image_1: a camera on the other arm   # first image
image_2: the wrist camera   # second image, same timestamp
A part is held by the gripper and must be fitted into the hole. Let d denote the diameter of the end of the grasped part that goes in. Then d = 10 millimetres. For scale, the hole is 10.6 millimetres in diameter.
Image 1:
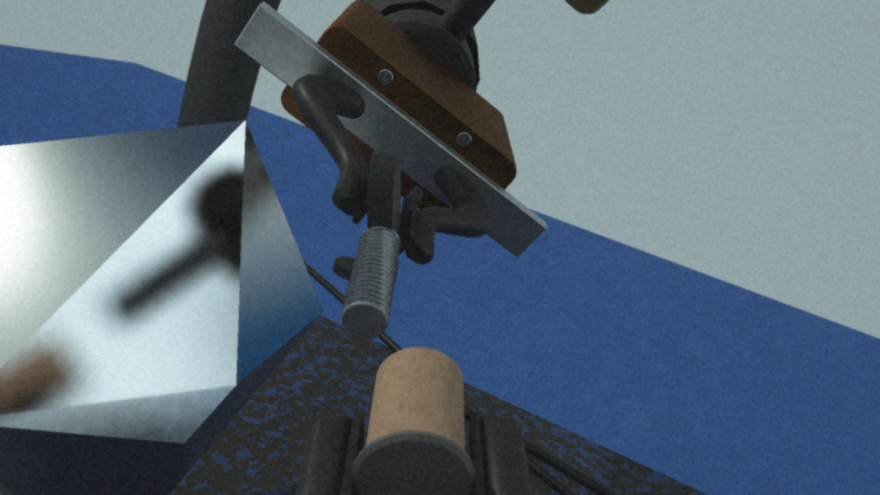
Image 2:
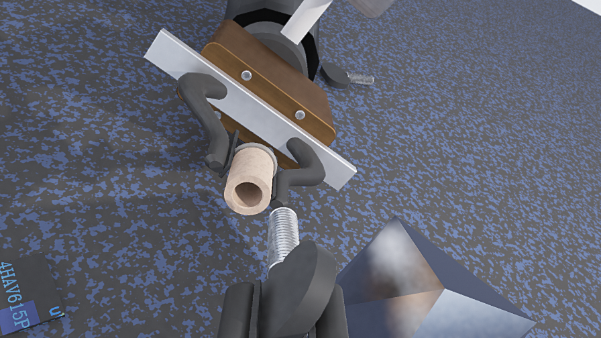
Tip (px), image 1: (364, 322)
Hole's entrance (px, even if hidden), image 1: (419, 382)
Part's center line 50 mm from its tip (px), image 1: (388, 203)
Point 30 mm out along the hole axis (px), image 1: (424, 298)
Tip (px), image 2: (282, 219)
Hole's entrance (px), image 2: (247, 195)
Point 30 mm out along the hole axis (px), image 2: (238, 247)
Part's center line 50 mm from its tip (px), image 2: (285, 325)
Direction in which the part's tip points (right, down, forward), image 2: [-0.05, -0.40, 0.92]
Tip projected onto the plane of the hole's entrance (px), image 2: (283, 201)
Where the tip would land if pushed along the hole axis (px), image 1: (357, 356)

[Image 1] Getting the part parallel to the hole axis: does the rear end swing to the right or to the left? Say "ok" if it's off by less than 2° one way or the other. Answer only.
ok

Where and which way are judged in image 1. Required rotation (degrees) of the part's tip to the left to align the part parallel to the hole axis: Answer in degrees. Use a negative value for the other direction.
-1

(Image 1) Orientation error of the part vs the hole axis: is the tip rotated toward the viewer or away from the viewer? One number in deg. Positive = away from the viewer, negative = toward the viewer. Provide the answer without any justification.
+5

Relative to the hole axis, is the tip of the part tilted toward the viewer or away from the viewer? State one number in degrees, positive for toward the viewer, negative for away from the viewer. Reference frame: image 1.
-5

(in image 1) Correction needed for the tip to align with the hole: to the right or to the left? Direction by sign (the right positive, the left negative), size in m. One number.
+0.0123

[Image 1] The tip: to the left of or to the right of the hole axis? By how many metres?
Left, 0.0123 m

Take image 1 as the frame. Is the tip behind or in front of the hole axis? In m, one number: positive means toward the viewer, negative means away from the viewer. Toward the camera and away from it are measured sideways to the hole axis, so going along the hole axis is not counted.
+0.0044

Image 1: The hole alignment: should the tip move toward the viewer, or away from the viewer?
Away
